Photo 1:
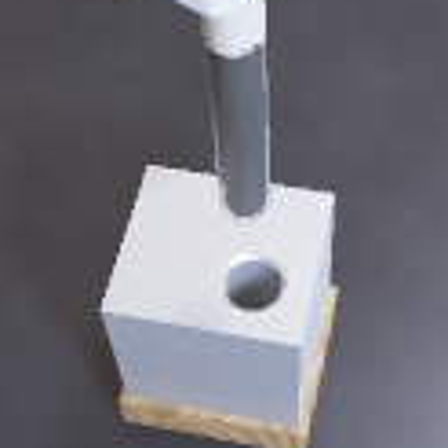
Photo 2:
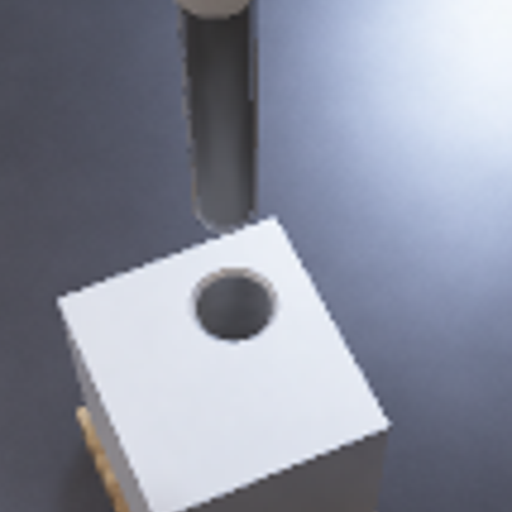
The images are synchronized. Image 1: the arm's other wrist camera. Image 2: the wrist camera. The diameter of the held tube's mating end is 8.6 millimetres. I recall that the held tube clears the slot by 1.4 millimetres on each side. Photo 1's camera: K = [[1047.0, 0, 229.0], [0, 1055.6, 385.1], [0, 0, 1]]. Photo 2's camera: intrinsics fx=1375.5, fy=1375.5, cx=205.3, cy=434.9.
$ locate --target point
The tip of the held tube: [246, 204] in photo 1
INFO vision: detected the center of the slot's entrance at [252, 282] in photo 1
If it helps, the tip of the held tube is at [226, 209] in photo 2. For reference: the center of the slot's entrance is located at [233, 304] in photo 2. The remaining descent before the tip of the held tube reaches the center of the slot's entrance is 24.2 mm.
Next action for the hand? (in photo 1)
It's lined up and straight, so slide it straight in.
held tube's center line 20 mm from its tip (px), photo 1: [240, 126]
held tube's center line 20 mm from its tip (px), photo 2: [221, 108]
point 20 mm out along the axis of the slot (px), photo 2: [229, 224]
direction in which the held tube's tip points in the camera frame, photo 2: [0.04, 0.45, 0.89]
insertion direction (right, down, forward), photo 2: [0.05, 0.45, 0.89]
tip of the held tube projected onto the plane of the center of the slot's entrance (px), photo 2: [231, 308]
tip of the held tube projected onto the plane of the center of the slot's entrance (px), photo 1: [250, 279]
